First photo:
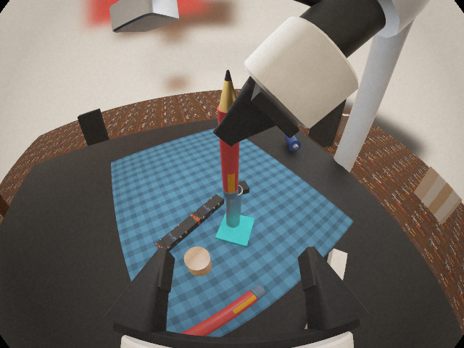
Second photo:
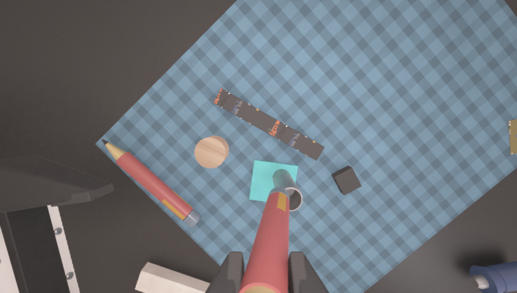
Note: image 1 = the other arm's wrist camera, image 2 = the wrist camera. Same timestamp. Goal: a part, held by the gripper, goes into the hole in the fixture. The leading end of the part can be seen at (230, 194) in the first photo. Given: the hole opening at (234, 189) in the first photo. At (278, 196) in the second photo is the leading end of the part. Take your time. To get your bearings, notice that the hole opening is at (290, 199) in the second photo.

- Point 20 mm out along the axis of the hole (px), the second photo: (294, 208)
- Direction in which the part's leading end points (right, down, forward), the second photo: [0.14, -0.11, 0.98]
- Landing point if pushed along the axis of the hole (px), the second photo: (278, 196)
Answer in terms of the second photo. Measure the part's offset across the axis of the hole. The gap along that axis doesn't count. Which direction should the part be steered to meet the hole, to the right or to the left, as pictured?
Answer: It should be steered to the right.
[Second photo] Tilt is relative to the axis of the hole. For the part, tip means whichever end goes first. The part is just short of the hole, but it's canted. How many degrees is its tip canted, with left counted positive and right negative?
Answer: -8°
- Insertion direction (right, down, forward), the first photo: [-0.02, 0.76, 0.65]
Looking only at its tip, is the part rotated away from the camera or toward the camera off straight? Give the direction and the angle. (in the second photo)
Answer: Away from the camera, 3°
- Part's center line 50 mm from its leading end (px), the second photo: (274, 223)
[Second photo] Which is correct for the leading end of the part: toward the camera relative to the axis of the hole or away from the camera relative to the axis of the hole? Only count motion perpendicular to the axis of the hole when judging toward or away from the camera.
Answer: Toward
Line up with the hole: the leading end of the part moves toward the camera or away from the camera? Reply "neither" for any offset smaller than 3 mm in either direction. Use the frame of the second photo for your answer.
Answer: Away
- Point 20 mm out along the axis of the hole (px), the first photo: (234, 177)
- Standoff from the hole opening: 1.3 mm
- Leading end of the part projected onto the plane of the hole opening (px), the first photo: (230, 194)
